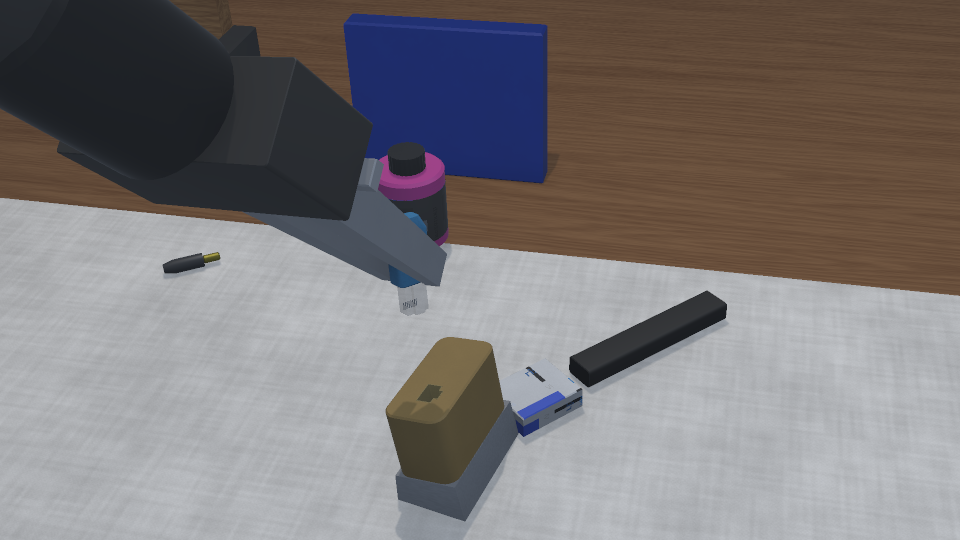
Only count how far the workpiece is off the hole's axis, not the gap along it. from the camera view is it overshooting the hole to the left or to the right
to the right
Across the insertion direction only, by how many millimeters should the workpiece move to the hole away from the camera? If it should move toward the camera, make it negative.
-3.4 mm
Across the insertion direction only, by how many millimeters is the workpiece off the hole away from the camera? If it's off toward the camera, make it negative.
+3.4 mm
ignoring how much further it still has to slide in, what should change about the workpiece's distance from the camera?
make it closer
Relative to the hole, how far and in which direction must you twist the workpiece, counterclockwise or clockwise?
Twist it 27° counterclockwise.
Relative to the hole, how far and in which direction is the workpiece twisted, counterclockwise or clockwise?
It's twisted 27° clockwise.
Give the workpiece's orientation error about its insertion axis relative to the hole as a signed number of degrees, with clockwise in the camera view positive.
27°
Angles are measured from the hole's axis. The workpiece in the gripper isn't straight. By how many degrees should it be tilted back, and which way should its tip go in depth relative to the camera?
9°, tip away from the camera
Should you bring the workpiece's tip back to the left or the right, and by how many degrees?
The right, 7°
